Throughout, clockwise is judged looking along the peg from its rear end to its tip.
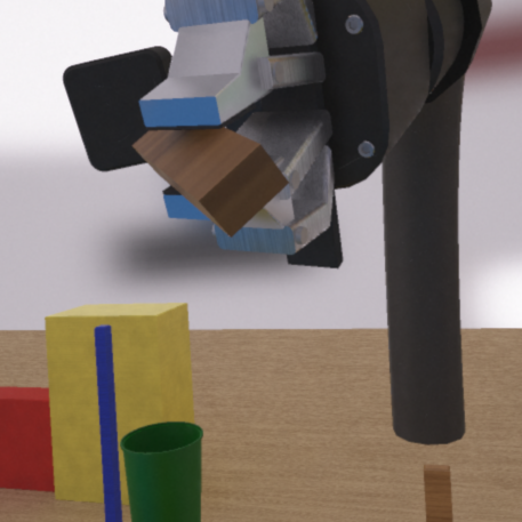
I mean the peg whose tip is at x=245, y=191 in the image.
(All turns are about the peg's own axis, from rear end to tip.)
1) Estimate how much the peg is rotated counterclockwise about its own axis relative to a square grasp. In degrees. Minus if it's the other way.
-27
